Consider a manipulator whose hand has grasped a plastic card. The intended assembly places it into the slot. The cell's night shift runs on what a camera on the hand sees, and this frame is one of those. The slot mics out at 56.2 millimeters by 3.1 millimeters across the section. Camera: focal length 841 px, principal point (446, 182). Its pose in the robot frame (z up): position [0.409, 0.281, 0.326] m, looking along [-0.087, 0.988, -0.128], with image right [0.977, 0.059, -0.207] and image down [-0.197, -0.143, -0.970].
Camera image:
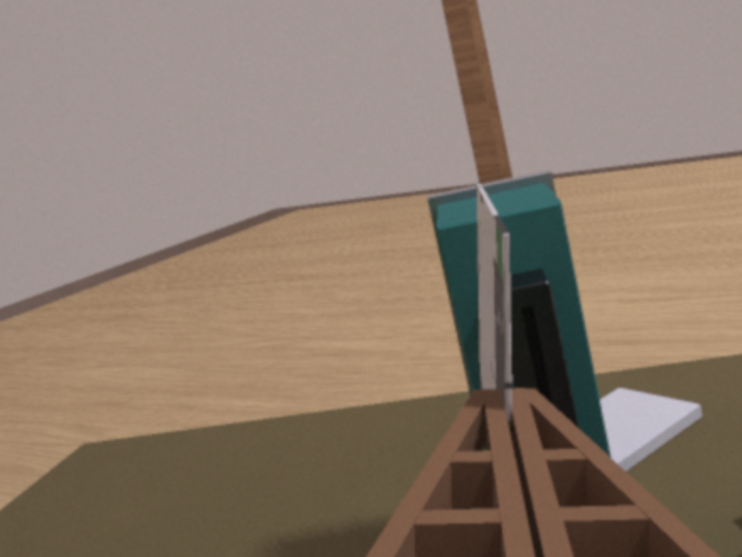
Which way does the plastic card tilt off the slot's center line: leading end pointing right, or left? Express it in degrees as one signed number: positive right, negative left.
-1
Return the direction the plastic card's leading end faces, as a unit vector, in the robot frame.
[-0.08, 1.00, -0.05]
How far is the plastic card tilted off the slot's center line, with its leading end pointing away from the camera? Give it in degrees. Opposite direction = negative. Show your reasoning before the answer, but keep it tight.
Leading end at (480, 296)
50 mm back along its center line: (493, 354)
If it were straight, that would be at (492, 369)
The difference has a component of 14.0 px toward the camera
At about 5.33 px/mm, that's 14.0 / 5.33 = 2.6 mm
Its tail end leans asin(2.6 / 50) = 3° that way, so its leading end points away from the camera
Answer: 3
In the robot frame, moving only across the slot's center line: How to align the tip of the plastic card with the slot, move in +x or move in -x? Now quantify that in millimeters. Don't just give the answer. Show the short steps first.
Move right ≈ 9.2 mm, along [1.00, 0.06, 0.04]
Move away from the camera ≈ 35.1 mm, along [0.04, 0.00, -1.00]
x: 9.2 × 1.0 + 35.1 × 0.04 = 10.6 mm
Answer: +x, 10.6 mm
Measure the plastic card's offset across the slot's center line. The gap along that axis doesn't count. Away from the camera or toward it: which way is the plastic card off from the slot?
toward
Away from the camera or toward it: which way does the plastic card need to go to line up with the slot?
away
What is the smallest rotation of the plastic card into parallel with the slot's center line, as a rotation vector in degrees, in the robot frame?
[3, 0, -1]
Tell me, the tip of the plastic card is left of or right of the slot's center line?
left
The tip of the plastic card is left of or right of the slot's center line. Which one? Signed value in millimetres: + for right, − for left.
-9.2
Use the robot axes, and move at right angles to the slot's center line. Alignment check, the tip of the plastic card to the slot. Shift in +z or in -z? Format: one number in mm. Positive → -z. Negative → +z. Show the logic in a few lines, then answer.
Move right ≈ 9.2 mm, along [1.00, 0.06, 0.04]
Move away from the camera ≈ 35.1 mm, along [0.04, 0.00, -1.00]
z: 9.2 × 0.04 + 35.1 × -1.0 = -34.7 mm
Answer: 34.7
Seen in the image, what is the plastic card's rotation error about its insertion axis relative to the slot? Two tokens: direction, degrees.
clockwise 11
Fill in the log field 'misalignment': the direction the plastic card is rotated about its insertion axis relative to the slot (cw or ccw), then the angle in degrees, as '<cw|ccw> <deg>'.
cw 11
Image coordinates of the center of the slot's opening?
(548, 412)
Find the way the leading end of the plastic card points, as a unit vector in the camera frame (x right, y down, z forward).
[-0.01, -0.08, 1.00]
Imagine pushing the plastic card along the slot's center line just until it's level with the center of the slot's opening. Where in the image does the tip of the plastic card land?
(479, 289)
